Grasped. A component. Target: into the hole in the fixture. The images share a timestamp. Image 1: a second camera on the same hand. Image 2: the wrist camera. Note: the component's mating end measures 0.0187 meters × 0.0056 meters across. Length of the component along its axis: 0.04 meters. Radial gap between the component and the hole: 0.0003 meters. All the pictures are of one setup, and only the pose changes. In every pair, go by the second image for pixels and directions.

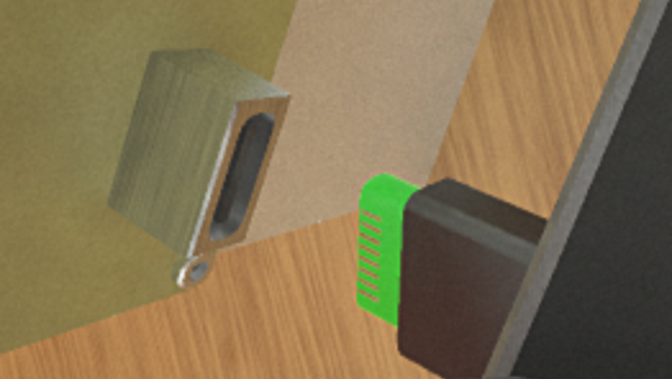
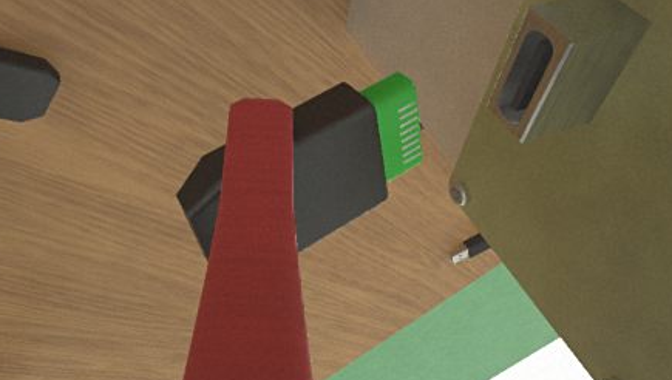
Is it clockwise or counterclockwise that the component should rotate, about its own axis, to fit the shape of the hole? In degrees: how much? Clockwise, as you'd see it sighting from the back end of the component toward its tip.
clockwise, 12.1°
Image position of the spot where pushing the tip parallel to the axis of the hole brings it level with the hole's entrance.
(519, 88)
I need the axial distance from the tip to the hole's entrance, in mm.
22.2 mm

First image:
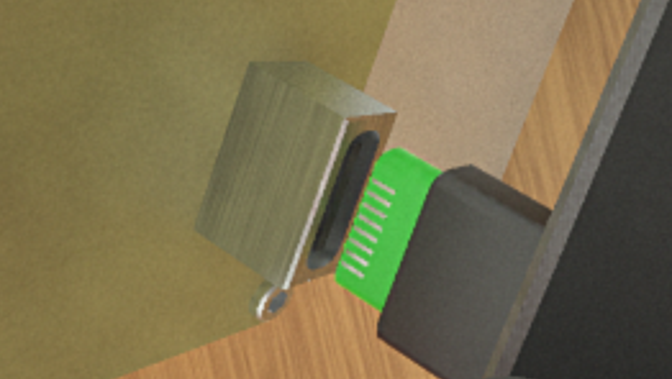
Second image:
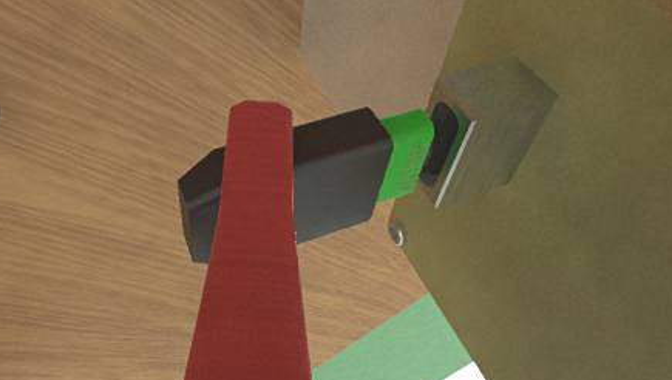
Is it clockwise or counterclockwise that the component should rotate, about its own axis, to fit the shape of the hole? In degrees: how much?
0.0°
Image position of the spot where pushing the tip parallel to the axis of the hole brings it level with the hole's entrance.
(434, 146)
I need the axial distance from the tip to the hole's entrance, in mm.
3.9 mm

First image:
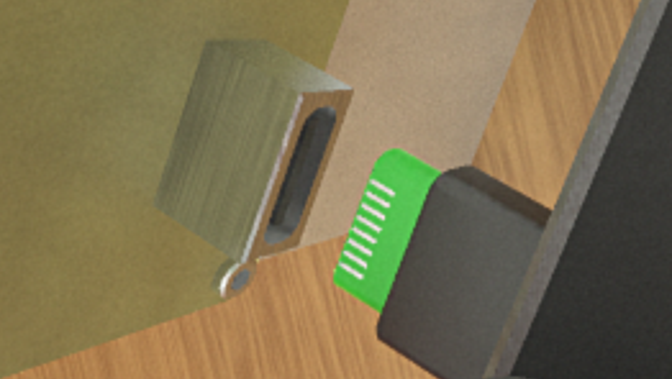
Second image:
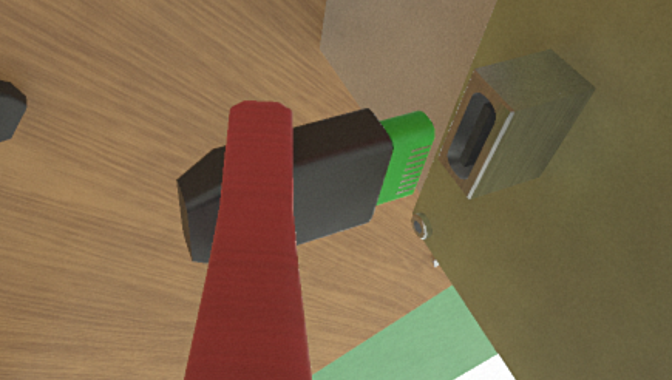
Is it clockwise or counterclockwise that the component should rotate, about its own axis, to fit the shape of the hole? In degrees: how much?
0.0°
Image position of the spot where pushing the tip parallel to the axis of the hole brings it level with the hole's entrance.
(469, 138)
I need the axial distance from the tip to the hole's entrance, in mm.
10.8 mm

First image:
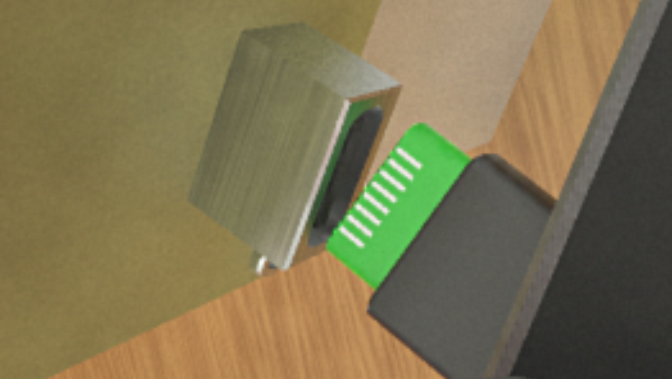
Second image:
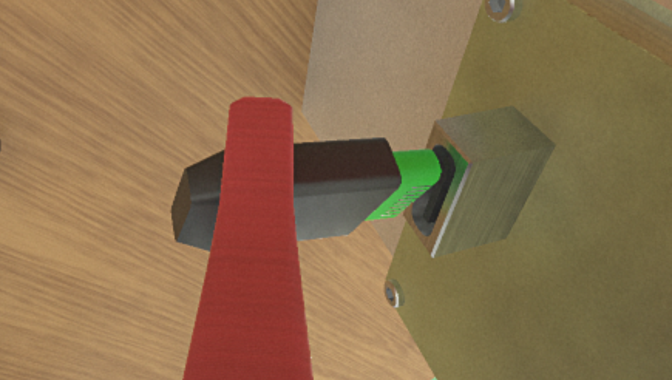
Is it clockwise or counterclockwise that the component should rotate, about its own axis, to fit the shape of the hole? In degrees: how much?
counterclockwise, 19.1°
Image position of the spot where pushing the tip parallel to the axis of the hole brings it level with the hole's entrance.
(424, 181)
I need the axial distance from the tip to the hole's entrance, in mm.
2.7 mm

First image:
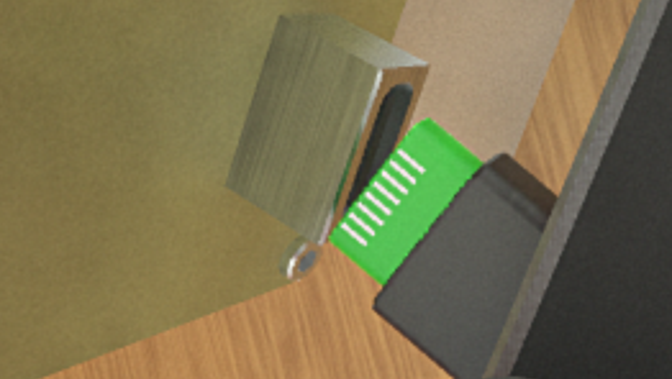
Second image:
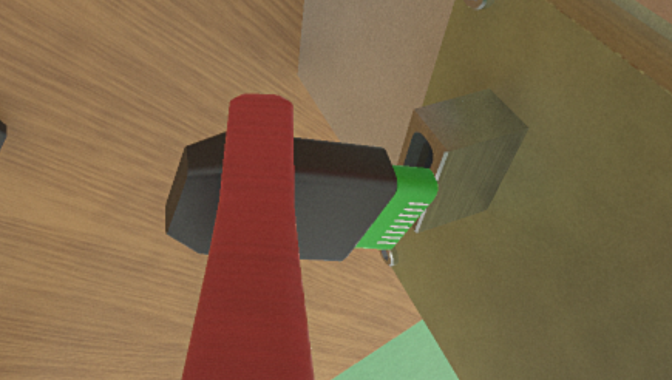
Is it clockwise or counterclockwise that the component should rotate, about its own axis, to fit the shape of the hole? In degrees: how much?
counterclockwise, 2.0°
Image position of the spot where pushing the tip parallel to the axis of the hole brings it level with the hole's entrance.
(432, 202)
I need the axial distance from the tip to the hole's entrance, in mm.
4.9 mm

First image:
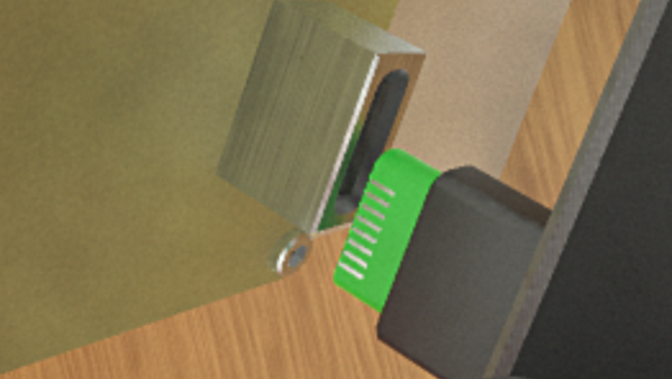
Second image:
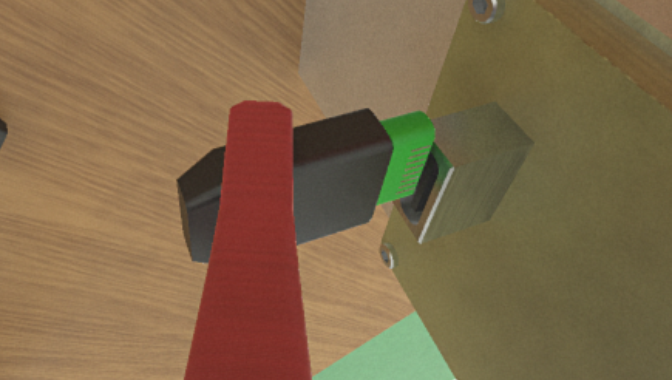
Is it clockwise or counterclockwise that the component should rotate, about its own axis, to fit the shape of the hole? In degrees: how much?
0.0°
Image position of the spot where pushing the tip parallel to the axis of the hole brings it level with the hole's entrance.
(427, 150)
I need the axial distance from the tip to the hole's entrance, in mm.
2.3 mm
